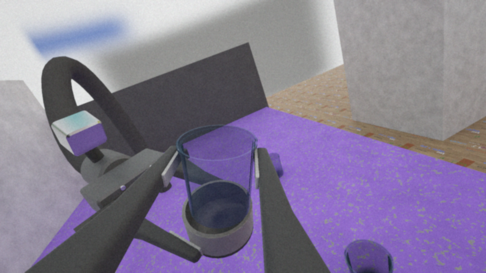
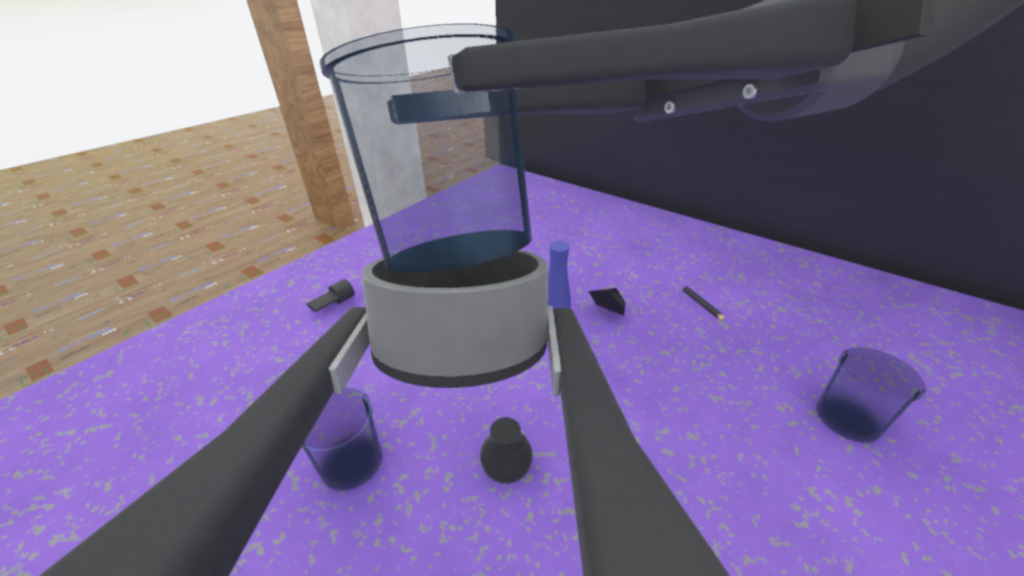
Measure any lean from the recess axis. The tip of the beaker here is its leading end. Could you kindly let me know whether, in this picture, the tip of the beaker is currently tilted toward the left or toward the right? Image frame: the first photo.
The tip is tilted toward the left.

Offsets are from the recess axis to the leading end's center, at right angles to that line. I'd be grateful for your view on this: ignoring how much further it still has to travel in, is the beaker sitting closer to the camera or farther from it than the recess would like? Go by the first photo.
closer

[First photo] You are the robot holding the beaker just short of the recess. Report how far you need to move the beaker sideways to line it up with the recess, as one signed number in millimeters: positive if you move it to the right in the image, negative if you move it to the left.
-2 mm

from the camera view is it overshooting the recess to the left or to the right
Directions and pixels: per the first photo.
to the right

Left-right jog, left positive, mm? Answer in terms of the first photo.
2 mm

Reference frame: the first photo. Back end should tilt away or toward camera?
toward
